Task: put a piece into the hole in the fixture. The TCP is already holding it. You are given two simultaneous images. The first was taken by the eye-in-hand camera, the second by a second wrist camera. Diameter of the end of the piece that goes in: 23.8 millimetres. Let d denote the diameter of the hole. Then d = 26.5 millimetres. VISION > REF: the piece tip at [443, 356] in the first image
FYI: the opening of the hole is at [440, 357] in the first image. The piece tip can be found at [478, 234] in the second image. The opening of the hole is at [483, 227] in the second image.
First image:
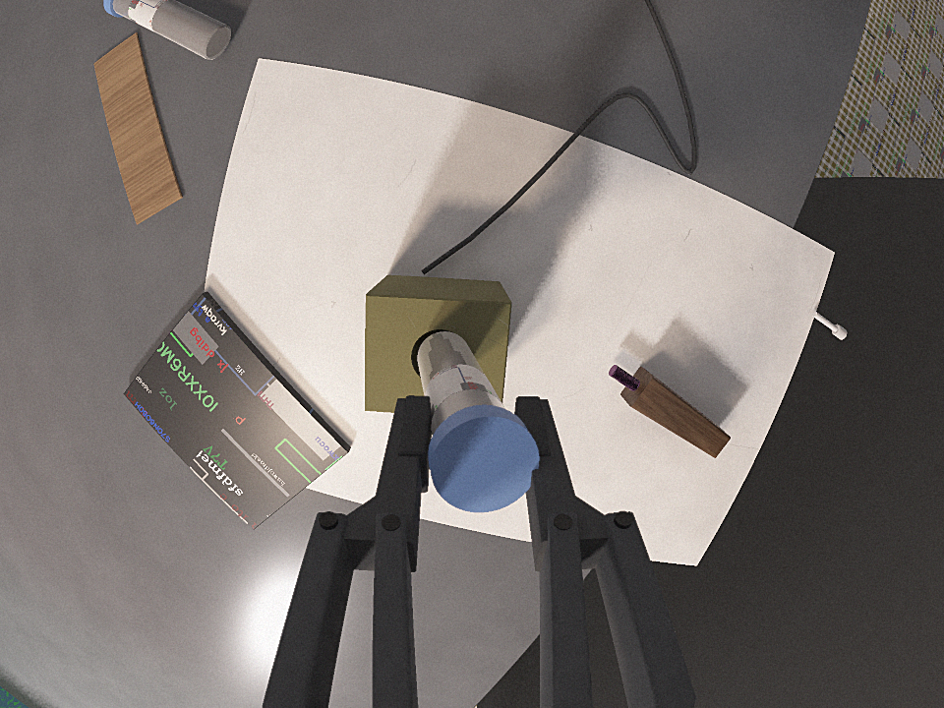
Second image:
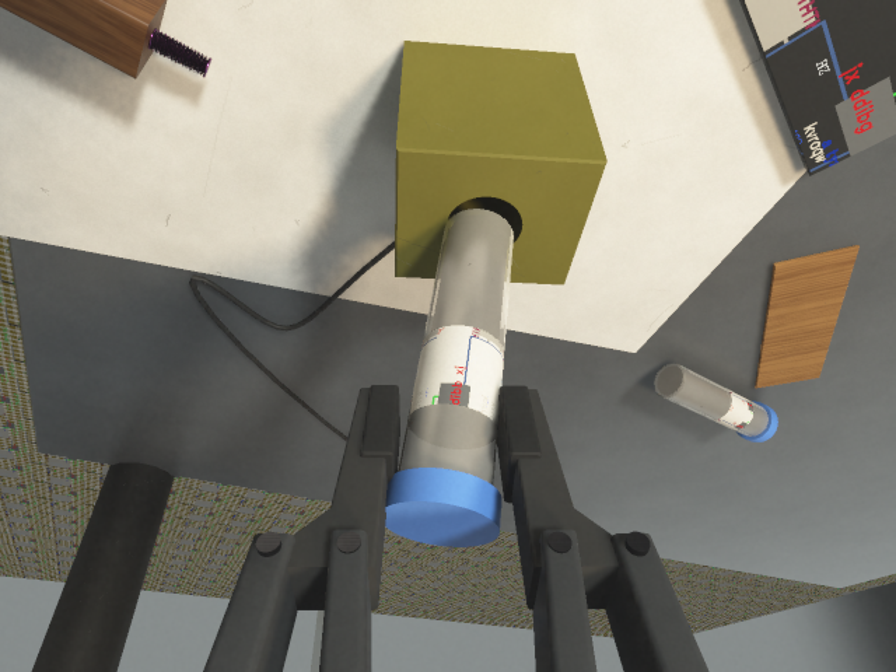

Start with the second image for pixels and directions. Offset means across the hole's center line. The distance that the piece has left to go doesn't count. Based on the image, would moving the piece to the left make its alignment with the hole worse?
Yes

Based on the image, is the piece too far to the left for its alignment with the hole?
Yes

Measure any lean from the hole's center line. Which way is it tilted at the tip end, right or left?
right

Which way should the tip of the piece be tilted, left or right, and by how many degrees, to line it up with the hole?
Left, 7.7 degrees
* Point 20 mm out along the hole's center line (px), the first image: [438, 371]
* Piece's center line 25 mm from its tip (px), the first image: [450, 374]
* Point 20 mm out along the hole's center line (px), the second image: [486, 269]
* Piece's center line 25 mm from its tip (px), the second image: [471, 287]
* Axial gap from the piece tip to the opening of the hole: 2.2 mm
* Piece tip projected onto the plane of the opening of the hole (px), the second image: [478, 230]
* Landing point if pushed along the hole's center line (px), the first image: [443, 355]

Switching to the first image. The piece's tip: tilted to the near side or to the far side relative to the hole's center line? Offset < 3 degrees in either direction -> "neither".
neither
